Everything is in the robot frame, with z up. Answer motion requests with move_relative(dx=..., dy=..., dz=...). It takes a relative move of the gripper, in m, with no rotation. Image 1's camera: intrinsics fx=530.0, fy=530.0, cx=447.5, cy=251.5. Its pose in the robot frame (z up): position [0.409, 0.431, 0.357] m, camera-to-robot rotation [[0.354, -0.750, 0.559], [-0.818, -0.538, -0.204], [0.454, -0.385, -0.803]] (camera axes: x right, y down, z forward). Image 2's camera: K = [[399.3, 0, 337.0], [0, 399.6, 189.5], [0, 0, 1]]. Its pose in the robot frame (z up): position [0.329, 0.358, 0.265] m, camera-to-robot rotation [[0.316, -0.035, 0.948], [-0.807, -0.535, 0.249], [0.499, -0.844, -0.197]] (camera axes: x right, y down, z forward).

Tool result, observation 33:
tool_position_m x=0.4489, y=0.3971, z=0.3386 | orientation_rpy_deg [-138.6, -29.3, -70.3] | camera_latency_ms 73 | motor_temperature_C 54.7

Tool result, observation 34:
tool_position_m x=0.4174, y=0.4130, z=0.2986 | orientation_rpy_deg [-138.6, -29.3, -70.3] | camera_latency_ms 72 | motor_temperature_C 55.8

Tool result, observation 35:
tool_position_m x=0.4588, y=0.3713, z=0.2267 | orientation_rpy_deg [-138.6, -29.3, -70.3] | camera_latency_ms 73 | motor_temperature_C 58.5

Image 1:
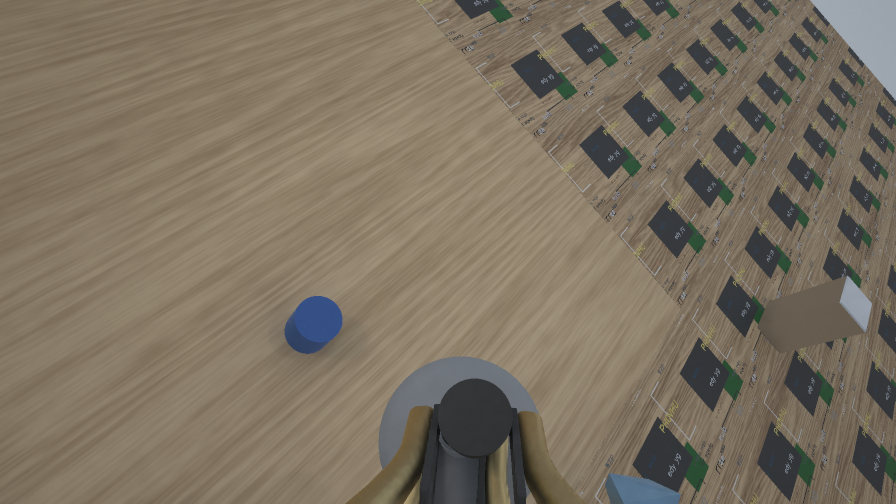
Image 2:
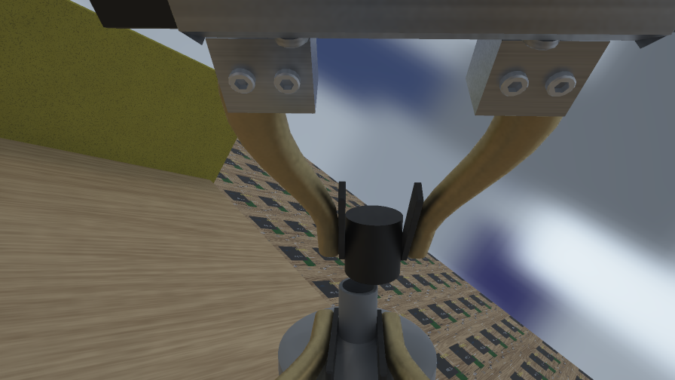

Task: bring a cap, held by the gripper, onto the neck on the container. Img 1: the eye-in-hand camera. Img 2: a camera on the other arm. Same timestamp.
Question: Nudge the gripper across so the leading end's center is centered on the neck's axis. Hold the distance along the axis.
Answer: move_relative(dx=-0.0024, dy=0.0033, dz=-0.0023)

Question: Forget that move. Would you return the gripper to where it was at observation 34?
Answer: move_relative(dx=-0.0414, dy=0.0417, dz=0.0719)
